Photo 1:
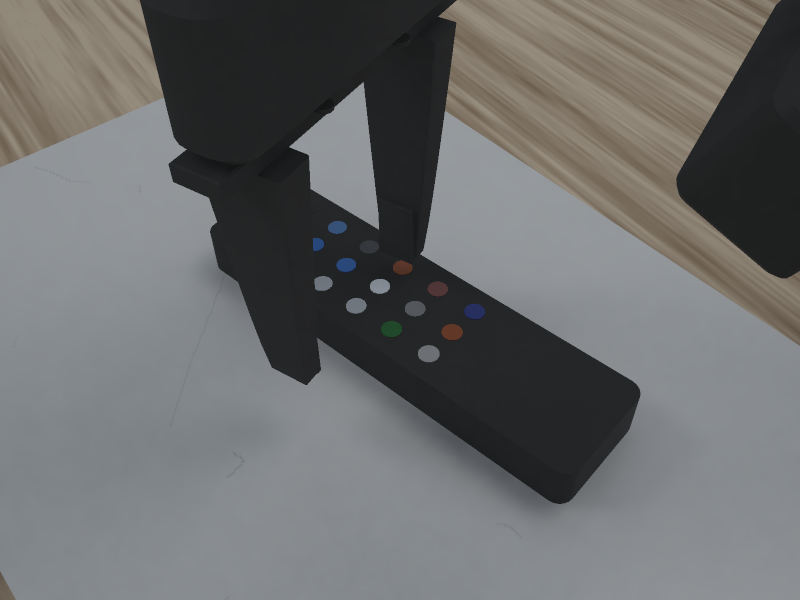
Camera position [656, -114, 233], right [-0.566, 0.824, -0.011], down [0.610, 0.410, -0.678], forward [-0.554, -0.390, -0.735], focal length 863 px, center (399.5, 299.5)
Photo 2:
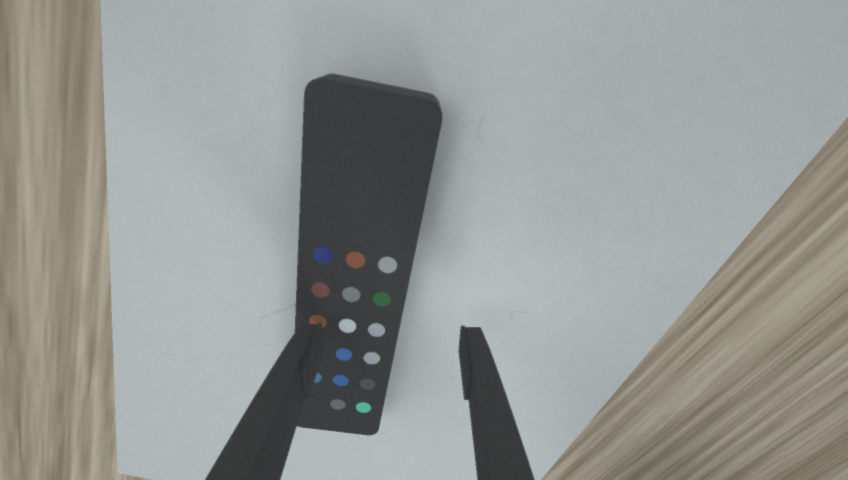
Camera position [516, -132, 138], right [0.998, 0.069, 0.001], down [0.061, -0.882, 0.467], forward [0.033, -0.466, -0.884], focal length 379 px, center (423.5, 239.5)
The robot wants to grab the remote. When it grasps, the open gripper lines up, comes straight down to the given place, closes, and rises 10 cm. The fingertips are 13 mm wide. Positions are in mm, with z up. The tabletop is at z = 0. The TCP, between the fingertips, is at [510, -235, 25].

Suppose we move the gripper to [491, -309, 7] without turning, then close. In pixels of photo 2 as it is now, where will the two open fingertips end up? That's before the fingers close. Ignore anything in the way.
[302, 418] and [404, 420]

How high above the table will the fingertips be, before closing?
7 mm

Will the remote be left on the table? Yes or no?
Yes
